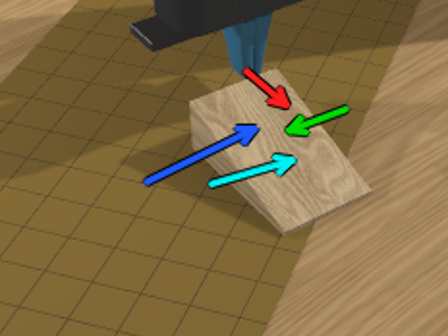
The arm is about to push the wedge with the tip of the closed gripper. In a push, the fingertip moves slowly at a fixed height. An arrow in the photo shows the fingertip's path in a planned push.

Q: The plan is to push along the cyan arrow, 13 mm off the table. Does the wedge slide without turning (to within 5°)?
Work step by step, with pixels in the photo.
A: The push goes from (211, 184) to (292, 160).
In the photo, it goes mostly right.
The center of mass is at (267, 143).
The push's line passes below the center of mass.
Pushing right, below the center of mass, turns it counterclockwise.
Answer: No
